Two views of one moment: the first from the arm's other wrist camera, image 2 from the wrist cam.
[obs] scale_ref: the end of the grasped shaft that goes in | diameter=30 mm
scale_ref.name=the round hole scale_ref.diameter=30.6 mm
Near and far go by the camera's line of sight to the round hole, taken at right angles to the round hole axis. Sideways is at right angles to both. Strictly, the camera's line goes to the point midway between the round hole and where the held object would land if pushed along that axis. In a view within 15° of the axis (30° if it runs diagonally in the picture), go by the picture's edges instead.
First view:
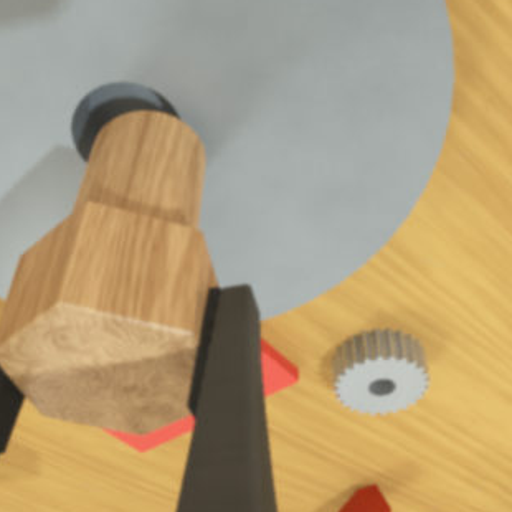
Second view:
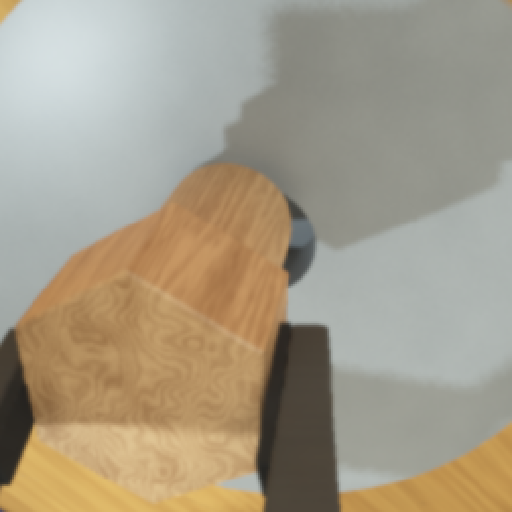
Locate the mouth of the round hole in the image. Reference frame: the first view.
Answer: [126, 134]
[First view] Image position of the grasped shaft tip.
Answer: [149, 158]
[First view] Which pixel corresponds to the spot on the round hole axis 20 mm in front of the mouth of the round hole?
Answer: [108, 176]
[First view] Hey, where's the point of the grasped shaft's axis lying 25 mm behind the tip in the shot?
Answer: [134, 223]
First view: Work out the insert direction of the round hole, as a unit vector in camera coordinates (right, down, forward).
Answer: [-0.02, -0.74, 0.68]
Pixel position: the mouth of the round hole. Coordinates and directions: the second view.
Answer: [253, 242]
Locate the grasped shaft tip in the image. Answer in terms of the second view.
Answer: [228, 224]
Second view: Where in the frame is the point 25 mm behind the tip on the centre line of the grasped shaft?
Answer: [202, 273]
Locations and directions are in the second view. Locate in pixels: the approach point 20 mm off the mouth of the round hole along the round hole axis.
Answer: [238, 288]
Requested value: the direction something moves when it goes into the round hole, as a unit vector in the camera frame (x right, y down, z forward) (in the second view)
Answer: [0.01, -0.63, 0.78]
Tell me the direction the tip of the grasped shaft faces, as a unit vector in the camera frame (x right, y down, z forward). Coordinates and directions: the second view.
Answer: [0.02, -0.55, 0.83]
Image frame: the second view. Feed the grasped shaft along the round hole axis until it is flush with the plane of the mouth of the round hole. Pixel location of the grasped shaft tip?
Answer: [231, 217]
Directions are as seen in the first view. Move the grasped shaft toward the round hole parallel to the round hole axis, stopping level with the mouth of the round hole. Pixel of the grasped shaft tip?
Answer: [151, 151]
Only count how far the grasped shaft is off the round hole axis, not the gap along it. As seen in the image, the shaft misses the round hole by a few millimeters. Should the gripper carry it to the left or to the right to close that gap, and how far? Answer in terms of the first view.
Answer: To the left, 7.9 mm
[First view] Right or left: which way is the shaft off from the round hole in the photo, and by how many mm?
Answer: Right, 7.9 mm
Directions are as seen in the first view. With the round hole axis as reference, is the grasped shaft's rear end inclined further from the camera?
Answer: Yes
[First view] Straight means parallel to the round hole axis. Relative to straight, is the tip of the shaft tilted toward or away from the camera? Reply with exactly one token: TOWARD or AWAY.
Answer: TOWARD
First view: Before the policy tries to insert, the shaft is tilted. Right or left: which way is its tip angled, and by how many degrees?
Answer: Left, 4.0 degrees
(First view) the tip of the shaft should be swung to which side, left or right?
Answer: right
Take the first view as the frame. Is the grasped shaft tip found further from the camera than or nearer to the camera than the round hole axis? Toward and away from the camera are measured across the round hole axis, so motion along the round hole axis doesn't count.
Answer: Further
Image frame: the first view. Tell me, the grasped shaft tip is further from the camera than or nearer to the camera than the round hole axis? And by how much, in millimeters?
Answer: 2.6 mm further
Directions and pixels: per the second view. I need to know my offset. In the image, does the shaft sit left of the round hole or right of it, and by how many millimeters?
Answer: Left of it, 6.9 mm
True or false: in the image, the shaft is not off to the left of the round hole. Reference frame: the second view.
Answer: False
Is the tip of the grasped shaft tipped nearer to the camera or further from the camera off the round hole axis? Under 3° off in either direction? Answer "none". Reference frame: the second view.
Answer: Further
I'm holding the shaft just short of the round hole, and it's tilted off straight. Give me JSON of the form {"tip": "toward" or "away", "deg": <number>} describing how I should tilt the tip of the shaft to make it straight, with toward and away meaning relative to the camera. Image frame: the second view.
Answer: {"tip": "toward", "deg": 4.8}
